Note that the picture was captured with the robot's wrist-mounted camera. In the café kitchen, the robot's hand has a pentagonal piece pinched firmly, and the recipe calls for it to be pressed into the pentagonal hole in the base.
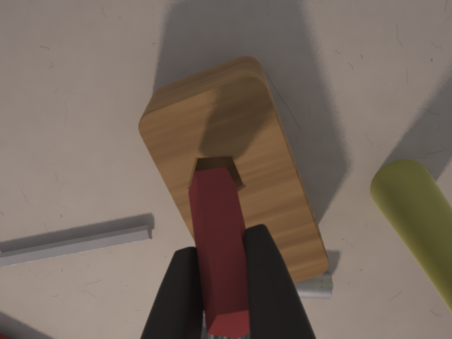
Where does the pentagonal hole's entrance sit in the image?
(216, 178)
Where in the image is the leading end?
(211, 183)
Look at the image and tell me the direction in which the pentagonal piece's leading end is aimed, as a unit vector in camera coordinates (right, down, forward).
[-0.15, -0.71, 0.69]
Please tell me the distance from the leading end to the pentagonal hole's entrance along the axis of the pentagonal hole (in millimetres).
10.4 mm
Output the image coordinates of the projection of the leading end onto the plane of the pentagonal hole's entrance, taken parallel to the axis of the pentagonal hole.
(212, 171)
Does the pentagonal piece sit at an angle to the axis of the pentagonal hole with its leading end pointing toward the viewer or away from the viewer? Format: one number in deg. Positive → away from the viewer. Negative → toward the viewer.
-19
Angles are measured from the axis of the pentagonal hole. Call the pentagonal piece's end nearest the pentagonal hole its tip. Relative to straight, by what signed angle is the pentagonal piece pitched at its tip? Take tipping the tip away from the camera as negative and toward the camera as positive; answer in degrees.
+19°
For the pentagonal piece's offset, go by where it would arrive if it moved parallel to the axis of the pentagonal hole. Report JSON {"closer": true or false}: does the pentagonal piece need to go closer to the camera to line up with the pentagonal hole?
{"closer": false}
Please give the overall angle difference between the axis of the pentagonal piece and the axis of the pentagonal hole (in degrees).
21 degrees
